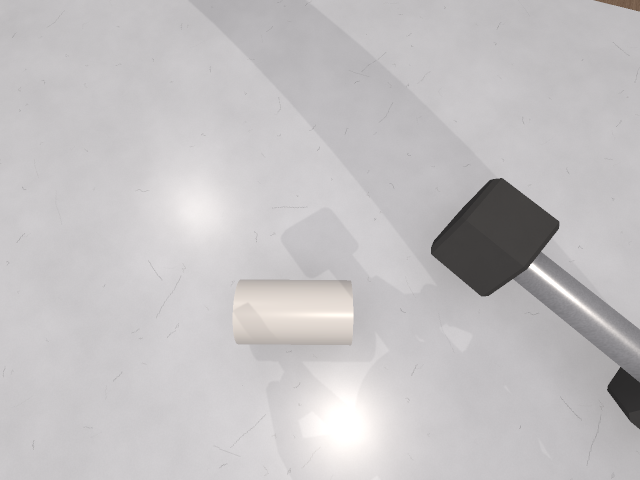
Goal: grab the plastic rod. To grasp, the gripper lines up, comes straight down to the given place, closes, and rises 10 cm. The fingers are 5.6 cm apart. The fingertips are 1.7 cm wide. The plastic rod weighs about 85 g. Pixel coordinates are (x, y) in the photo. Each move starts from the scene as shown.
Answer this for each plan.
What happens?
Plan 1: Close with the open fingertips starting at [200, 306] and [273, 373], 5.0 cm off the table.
The fingers miss it, and close on air.
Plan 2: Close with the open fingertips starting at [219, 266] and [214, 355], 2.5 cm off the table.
The fingers miss it, and close on air.
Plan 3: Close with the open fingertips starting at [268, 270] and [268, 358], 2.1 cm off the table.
It's held firmly, and lifts cleanly.
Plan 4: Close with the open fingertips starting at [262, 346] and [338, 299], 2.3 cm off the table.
A finger hits the plastic rod on the way in.
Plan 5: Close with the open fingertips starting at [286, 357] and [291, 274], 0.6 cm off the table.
It's held firmly, and lifts cleanly.
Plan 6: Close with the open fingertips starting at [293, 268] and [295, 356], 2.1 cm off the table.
It's held firmly, and lifts cleanly.
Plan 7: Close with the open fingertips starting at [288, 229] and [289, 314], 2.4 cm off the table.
A finger hits the plastic rod on the way in.
